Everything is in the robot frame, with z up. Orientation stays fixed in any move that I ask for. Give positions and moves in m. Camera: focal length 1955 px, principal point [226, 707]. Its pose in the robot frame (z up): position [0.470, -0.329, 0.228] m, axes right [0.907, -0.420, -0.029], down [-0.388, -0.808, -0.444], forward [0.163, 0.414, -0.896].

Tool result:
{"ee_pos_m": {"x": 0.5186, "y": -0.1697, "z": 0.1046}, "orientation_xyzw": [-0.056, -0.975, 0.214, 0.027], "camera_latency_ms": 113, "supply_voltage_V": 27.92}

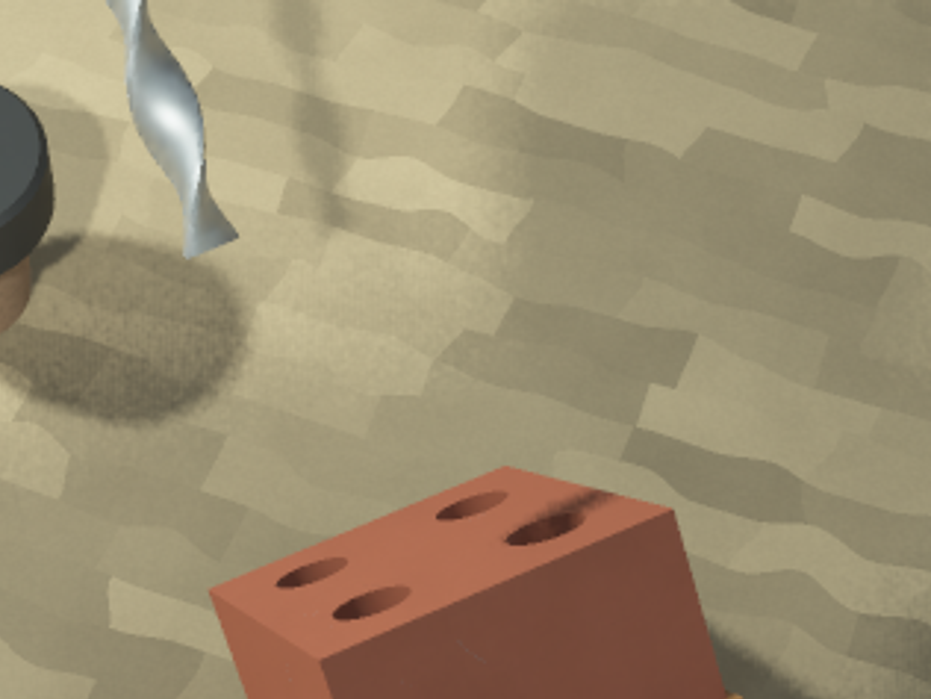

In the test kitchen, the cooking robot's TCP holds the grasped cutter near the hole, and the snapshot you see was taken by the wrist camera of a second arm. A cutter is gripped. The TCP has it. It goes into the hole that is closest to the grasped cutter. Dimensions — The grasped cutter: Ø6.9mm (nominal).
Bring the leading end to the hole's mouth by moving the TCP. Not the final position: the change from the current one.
{"x": 0.0045, "y": -0.0294, "z": -0.0298}
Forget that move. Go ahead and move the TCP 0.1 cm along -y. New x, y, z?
{"x": 0.5186, "y": -0.1707, "z": 0.1046}
